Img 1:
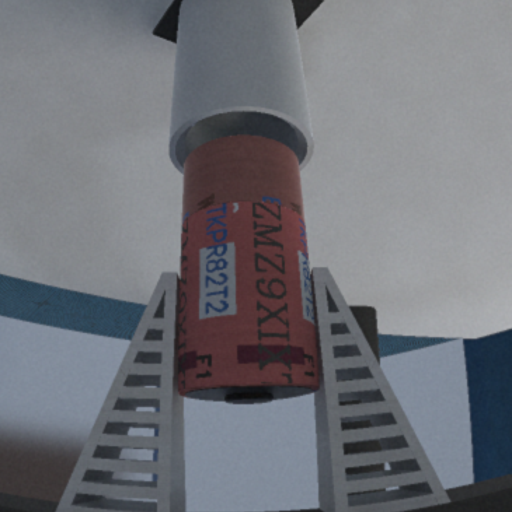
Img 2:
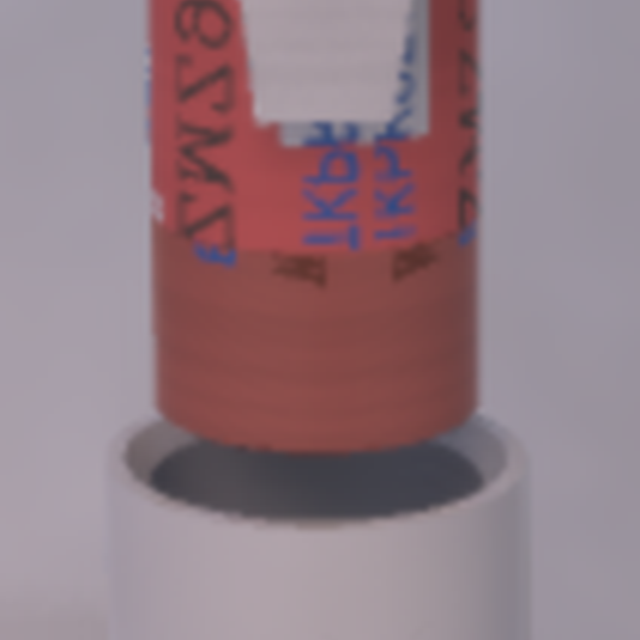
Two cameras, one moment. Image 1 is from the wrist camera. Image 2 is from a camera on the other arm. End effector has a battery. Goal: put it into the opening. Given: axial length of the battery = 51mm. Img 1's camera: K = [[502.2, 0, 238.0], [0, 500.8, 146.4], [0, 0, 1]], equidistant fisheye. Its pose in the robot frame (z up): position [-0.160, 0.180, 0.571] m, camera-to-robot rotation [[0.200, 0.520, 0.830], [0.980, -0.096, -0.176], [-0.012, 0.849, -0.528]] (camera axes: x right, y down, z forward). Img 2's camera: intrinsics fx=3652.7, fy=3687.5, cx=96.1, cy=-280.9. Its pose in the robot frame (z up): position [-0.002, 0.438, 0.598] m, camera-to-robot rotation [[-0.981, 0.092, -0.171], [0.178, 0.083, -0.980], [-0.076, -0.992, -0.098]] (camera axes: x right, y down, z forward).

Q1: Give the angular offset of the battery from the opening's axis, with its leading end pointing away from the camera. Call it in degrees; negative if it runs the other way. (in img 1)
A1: 0
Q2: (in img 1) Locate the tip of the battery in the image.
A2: (241, 168)
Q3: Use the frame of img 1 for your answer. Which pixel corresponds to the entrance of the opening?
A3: (241, 153)
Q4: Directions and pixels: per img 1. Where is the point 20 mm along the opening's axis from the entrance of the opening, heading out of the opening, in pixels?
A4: (244, 231)
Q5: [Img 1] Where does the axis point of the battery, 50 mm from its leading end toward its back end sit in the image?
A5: (248, 395)
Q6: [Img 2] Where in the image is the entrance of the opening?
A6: (315, 454)
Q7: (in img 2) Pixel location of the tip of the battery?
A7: (316, 401)
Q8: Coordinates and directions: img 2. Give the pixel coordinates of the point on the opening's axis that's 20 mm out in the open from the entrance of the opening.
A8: (313, 208)
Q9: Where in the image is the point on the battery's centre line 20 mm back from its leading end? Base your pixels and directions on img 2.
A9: (314, 155)
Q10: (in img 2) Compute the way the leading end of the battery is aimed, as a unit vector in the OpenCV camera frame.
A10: [0.02, 0.99, 0.14]
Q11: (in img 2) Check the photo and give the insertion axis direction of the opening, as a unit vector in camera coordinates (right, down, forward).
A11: [0.02, 0.99, 0.14]
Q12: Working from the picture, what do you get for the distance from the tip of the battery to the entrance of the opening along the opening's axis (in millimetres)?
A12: 4.2 mm
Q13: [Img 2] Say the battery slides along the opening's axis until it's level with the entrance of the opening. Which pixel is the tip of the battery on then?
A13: (316, 453)
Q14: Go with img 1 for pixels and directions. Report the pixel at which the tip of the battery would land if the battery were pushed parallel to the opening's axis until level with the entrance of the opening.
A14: (240, 152)
